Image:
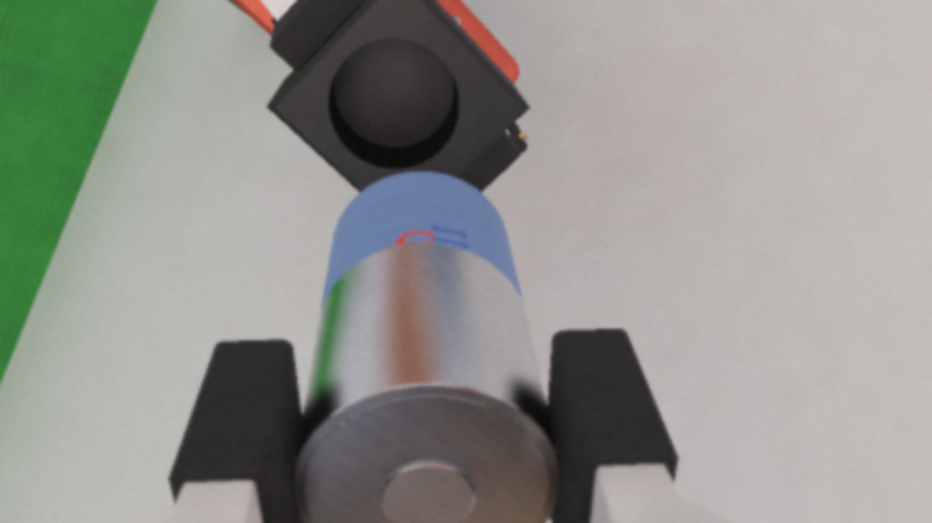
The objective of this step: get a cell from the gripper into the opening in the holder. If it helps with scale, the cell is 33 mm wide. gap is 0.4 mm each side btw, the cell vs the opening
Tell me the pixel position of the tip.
(420, 252)
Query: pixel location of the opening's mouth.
(394, 105)
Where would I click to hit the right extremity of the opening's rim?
(459, 104)
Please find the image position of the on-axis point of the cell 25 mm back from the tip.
(423, 327)
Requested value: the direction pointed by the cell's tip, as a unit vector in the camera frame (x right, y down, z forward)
[-0.05, -0.51, 0.86]
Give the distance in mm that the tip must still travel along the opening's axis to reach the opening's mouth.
Unclear when looking along the axis: probably 64 to 86 mm. A side view would settle it.
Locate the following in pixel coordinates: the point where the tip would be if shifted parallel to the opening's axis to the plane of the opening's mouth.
(412, 153)
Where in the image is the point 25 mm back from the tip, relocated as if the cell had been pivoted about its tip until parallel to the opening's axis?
(425, 311)
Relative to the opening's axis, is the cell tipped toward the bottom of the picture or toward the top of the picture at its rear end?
Down
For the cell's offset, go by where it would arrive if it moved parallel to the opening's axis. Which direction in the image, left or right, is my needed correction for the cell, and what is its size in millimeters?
Left, 4.4 mm
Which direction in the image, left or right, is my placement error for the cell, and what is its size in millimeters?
Right, 4.4 mm
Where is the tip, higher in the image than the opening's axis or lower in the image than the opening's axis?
Lower
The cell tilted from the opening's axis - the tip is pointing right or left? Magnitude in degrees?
1.1° right
